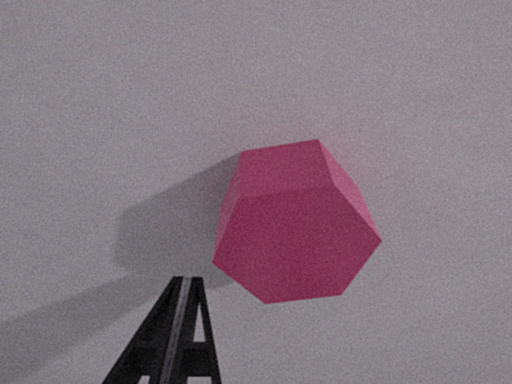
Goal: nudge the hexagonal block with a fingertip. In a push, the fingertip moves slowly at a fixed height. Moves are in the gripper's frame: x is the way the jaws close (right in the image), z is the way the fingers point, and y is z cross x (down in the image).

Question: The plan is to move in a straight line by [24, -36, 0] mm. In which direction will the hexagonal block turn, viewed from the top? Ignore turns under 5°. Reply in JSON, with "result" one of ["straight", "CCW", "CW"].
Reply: {"result": "CW"}
